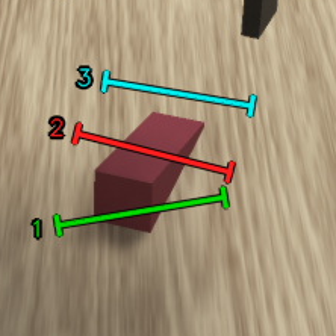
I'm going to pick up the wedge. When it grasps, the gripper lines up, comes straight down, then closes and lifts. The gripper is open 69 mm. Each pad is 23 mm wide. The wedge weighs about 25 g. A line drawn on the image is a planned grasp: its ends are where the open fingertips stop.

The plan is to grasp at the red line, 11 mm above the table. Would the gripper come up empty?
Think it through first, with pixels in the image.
Open fingertips: (76, 133) and (229, 172)
Way in: clear.
The fingers overlap it by 7 mm from their tips.
Width at the pads: 25 mm
Once gripped, the pads press on it head-on.
Weight: about 25 g
Center of mass: (144, 169), 8 mm horizontally from the middle of where it's gripped
The pads can hold that.
Answer: No.
